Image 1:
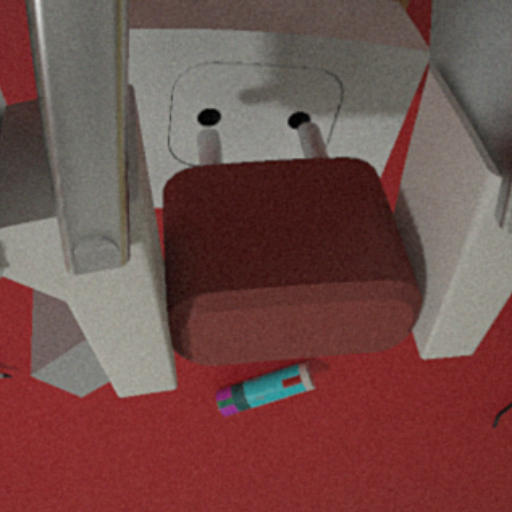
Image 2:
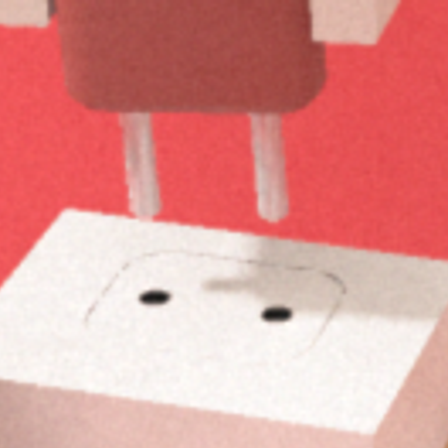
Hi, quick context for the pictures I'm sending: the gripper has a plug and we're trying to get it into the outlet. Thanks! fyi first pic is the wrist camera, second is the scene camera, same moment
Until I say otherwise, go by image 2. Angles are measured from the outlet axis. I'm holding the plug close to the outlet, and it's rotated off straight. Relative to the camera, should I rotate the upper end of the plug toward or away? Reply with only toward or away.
toward

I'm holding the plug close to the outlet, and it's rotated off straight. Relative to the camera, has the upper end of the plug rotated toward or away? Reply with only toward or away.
away

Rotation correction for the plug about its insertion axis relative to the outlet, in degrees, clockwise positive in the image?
+8.7

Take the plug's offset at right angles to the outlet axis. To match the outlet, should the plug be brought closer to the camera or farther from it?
Closer
